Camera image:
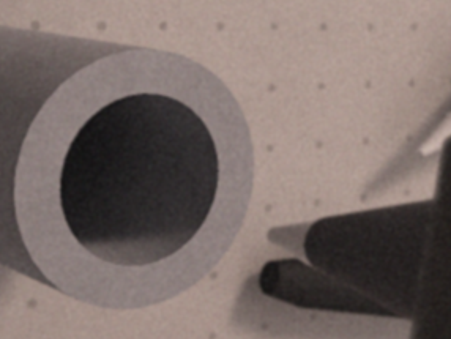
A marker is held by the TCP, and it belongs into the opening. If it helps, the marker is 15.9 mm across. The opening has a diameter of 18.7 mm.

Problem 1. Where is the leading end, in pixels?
(274, 235)
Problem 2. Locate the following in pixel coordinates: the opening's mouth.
(142, 179)
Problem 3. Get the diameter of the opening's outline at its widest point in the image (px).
176
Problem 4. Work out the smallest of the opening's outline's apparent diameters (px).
154
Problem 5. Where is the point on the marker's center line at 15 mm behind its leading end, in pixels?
(362, 249)
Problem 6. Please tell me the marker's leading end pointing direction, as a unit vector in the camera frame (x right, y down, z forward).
[-0.63, 0.00, 0.78]
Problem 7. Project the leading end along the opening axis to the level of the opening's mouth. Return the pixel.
(133, 190)
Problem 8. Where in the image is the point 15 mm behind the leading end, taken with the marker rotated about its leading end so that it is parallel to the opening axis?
(377, 267)
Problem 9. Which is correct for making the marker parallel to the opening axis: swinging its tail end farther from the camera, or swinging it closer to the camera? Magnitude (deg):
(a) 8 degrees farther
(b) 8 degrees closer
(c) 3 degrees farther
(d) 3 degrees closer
a
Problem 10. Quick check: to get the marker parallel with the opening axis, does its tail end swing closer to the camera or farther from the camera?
Farther
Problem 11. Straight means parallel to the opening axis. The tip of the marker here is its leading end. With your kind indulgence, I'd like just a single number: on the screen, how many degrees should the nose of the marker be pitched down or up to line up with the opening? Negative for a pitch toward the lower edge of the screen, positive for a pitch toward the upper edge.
+4°
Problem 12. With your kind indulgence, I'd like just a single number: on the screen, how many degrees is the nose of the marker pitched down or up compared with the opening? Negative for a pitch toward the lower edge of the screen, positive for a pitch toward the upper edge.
-4°
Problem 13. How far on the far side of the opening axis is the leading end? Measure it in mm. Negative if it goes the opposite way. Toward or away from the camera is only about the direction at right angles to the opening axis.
-0.6
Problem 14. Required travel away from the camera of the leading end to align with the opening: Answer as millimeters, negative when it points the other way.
+0.6
